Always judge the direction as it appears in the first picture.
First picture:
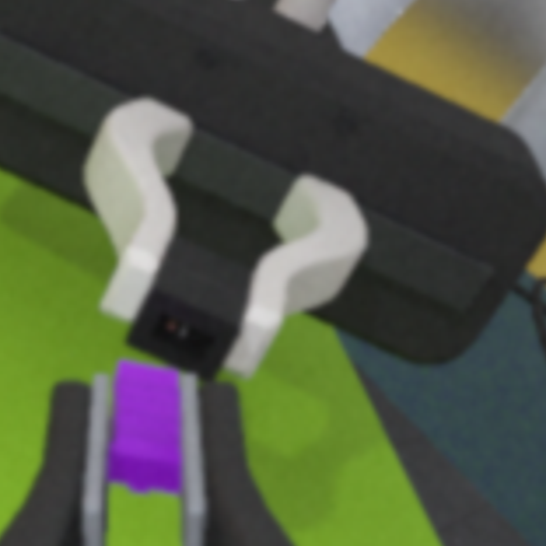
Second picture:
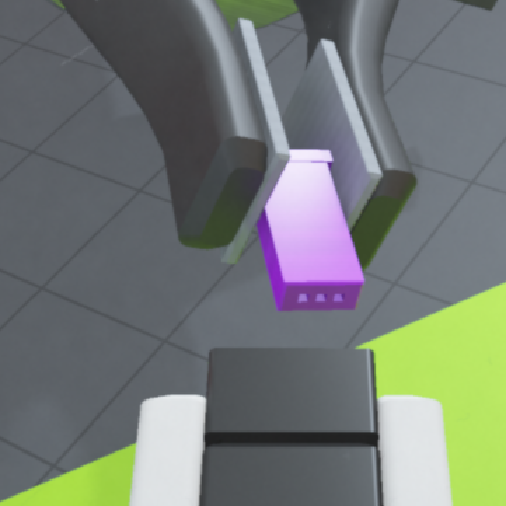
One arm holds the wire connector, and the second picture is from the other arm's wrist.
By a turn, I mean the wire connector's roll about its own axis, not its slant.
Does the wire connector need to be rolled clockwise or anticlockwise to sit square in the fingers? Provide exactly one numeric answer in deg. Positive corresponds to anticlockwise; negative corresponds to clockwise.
13.0
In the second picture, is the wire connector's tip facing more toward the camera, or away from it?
Toward
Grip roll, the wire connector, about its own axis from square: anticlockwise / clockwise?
Clockwise
